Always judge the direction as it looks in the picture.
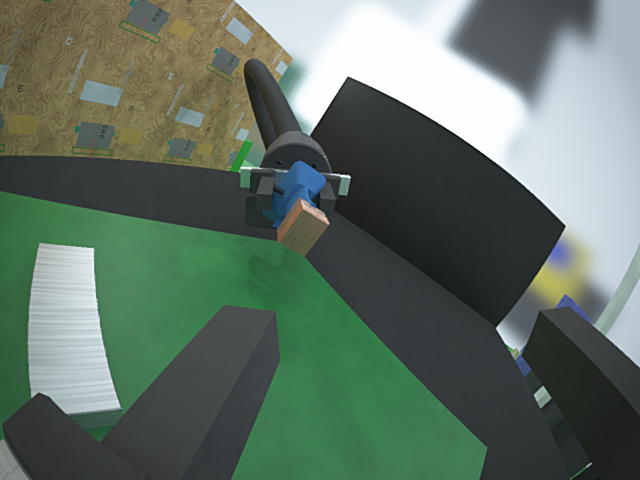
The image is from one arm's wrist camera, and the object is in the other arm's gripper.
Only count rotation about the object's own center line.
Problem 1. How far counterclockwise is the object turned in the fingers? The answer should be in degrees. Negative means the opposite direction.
-29

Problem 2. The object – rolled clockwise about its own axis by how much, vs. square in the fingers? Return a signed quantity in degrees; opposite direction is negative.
29
